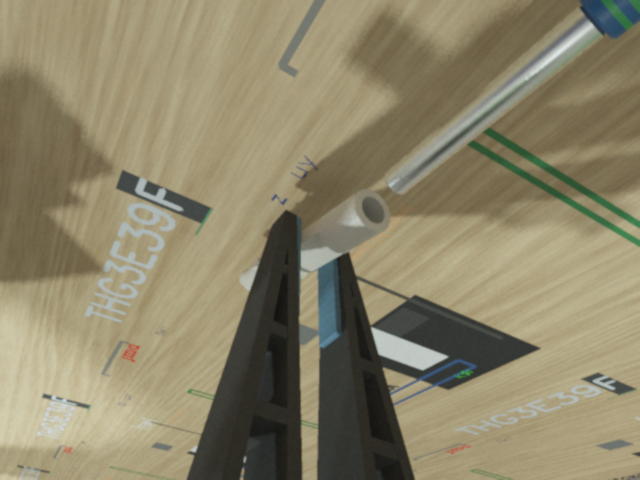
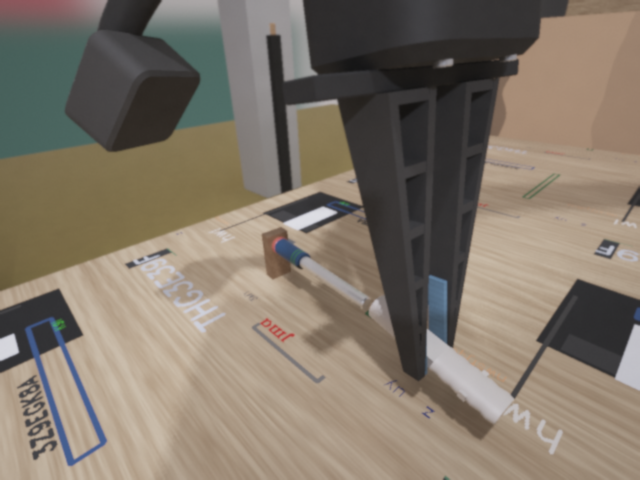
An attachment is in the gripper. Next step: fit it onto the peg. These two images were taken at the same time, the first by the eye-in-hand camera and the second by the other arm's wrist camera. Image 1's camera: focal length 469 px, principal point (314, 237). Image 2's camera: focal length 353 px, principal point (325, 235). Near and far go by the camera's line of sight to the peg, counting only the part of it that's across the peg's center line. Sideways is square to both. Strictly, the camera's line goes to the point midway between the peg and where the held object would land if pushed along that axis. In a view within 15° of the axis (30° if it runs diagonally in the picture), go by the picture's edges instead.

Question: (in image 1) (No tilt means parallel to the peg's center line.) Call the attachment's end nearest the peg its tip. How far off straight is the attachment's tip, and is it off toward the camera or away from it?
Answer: 7°, toward the camera
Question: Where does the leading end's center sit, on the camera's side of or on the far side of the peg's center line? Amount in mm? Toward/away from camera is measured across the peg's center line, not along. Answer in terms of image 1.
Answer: camera's side, 3.4 mm
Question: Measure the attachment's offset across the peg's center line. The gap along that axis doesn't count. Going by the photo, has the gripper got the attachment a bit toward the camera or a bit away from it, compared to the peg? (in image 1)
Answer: A bit toward the camera, 3.4 mm.
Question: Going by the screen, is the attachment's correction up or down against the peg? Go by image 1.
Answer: The correction is up on the screen.
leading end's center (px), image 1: (373, 209)
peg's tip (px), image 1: (393, 184)
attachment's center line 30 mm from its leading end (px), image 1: (311, 249)
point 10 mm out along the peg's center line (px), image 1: (368, 204)
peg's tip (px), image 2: (366, 304)
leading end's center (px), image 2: (377, 305)
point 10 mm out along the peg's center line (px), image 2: (381, 313)
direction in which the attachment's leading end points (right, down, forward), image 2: [-0.62, -0.47, 0.62]
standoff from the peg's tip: 7.8 mm
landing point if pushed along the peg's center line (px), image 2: (366, 298)
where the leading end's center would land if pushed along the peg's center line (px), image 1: (393, 193)
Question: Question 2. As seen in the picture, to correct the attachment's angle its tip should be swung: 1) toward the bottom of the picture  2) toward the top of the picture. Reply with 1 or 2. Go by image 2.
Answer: 1
